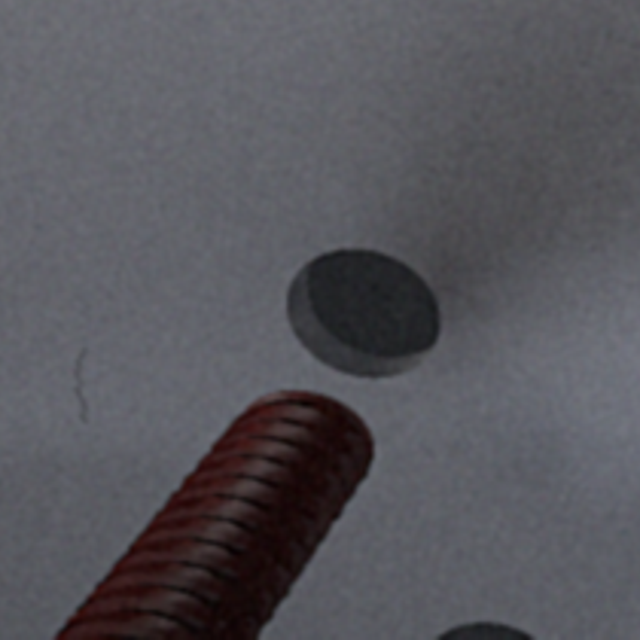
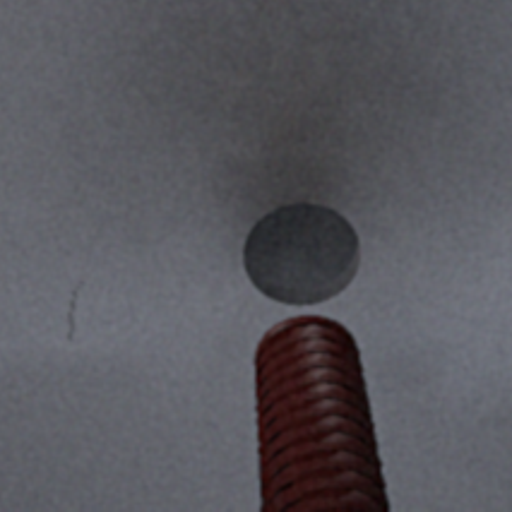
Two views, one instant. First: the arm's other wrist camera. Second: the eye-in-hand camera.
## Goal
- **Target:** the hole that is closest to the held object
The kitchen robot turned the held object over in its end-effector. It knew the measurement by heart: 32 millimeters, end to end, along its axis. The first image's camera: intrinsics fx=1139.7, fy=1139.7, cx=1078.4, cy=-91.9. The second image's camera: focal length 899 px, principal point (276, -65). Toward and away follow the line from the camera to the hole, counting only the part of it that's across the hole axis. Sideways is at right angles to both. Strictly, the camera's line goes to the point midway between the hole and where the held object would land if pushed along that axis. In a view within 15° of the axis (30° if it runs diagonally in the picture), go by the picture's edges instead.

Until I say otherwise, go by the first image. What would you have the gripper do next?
Tilt the held object's tail end 4° to the left, pivoting on its tip. Shift the held object 2 mm to the left and 3 mm nearer to the camera. Then guide it straight in.
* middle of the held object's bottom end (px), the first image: (307, 439)
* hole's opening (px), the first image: (364, 314)
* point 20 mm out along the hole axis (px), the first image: (115, 579)
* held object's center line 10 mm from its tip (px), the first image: (193, 594)
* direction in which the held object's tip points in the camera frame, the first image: [-0.06, -0.34, 0.94]
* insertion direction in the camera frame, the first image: [-0.03, -0.27, 0.96]
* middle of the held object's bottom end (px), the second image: (306, 354)
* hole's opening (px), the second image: (302, 255)
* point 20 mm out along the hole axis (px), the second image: (322, 464)
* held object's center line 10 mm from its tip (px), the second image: (321, 476)
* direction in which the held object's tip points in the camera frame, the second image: [-0.06, -0.34, 0.94]
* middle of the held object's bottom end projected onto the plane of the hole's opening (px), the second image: (300, 295)
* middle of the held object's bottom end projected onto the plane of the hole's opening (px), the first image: (372, 365)
